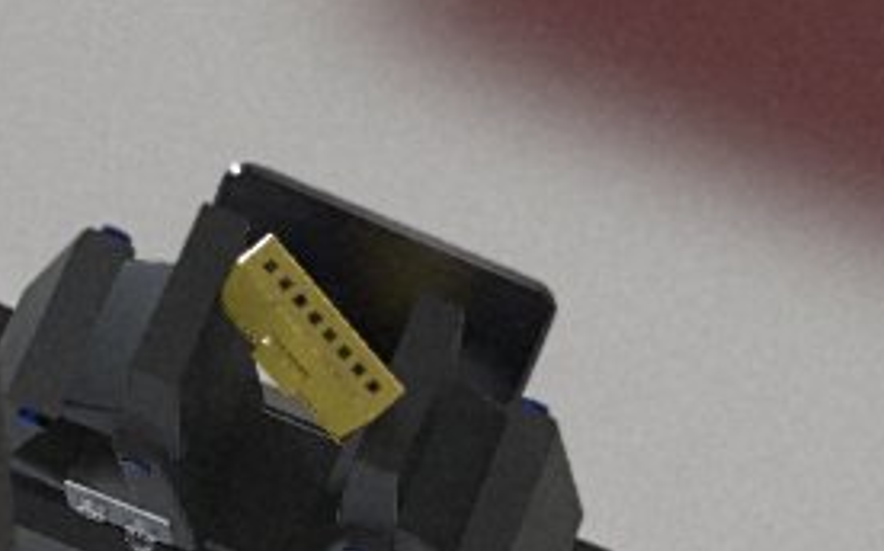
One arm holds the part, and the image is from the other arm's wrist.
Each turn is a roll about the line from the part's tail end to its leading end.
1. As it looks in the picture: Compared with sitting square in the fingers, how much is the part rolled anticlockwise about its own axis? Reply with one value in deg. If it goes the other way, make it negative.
-26.7

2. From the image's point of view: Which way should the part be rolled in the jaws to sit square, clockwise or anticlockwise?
Anticlockwise

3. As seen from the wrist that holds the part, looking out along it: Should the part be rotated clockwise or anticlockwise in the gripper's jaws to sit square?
Clockwise

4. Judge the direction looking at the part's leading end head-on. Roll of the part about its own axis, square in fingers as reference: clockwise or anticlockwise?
Clockwise
